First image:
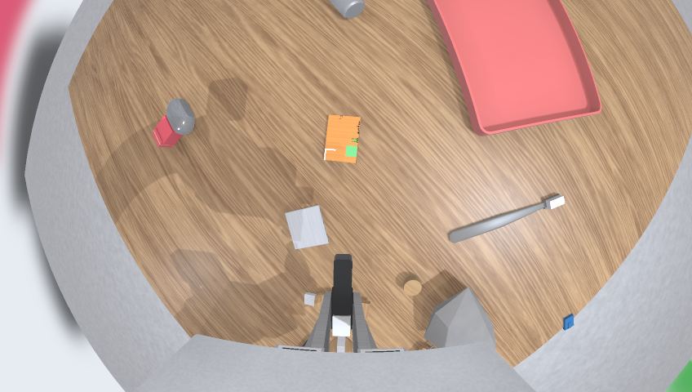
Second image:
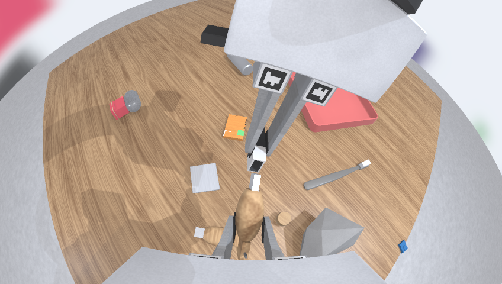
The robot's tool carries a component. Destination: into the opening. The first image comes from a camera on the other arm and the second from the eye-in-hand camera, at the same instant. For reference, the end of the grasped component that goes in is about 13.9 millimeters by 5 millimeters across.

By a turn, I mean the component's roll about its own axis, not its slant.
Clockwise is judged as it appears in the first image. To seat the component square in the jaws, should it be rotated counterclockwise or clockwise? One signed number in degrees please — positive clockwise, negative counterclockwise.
+10
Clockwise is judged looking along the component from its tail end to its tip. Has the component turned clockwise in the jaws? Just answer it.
yes
